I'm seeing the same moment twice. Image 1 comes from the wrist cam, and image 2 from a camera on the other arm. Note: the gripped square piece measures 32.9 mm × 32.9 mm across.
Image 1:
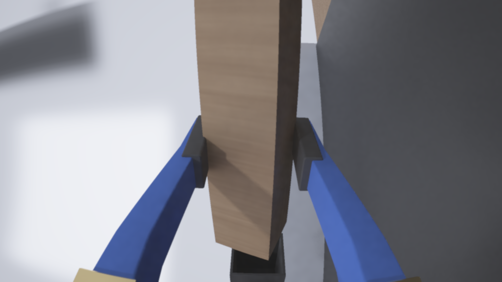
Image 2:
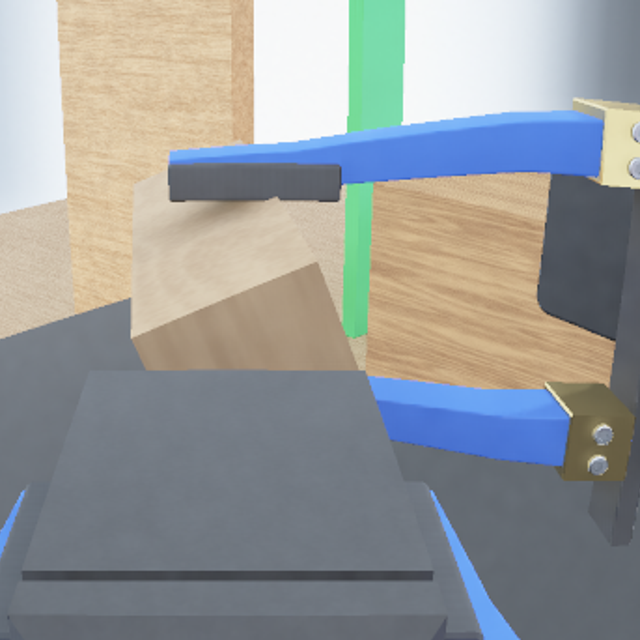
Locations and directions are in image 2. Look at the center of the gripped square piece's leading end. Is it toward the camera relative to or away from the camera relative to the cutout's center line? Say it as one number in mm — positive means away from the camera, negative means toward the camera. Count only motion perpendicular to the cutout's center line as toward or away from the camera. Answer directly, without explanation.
-4.1

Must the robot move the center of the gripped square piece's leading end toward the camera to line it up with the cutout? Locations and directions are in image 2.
no

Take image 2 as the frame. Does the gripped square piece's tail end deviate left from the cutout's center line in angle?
yes

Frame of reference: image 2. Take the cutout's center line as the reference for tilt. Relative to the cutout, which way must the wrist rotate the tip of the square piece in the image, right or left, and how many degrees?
Left, 5 degrees

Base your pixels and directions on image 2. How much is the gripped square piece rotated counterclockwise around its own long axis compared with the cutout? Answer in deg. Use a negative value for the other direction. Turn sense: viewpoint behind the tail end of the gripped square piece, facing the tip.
-22

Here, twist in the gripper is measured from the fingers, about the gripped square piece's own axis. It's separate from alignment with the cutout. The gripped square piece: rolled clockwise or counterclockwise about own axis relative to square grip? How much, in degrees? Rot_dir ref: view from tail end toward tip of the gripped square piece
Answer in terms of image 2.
clockwise, 22°

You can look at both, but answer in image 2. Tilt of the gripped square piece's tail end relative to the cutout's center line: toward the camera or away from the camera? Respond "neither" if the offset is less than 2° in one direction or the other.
neither
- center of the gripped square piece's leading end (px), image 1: [252, 232]
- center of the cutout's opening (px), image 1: [257, 253]
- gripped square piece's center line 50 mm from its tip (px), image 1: [252, 163]
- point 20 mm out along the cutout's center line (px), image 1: [258, 236]
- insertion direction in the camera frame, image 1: [-0.02, 0.84, 0.55]
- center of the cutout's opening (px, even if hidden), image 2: [227, 492]
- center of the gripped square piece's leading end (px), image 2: [260, 384]
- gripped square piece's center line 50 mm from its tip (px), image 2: [234, 297]
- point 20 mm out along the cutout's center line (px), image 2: [227, 436]
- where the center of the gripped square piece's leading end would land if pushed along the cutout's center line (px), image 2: [267, 465]
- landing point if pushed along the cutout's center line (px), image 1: [251, 259]

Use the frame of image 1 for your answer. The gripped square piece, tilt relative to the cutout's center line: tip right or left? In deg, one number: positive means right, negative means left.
1
